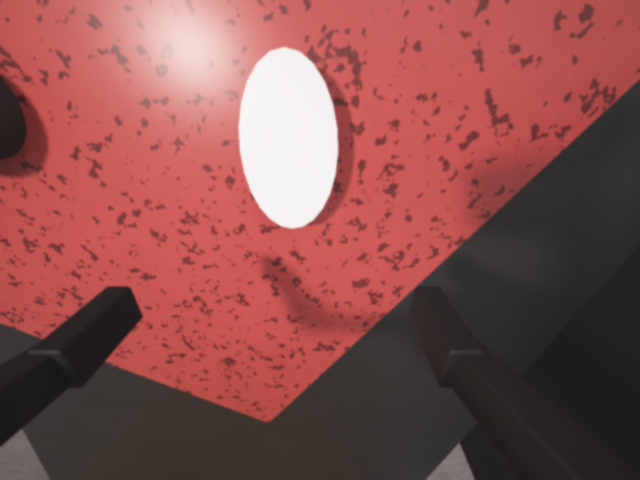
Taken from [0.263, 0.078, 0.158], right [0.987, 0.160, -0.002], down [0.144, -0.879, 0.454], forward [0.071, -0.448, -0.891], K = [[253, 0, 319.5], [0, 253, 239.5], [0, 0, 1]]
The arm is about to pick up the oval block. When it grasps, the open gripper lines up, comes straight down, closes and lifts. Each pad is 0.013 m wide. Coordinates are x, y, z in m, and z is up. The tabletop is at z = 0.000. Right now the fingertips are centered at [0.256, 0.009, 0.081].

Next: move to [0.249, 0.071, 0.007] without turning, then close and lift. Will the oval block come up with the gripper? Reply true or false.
true

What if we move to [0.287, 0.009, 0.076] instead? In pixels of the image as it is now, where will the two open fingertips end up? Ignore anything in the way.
[222, 303] and [477, 303]

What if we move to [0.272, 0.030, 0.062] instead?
[196, 239] and [448, 238]

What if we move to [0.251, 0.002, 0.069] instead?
[144, 296] and [386, 295]

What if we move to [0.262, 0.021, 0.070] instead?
[165, 263] and [426, 263]

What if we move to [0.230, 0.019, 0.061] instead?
[102, 246] and [347, 245]

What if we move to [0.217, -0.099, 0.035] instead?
[146, 367] and [292, 367]

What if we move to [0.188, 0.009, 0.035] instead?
[60, 228] and [261, 228]
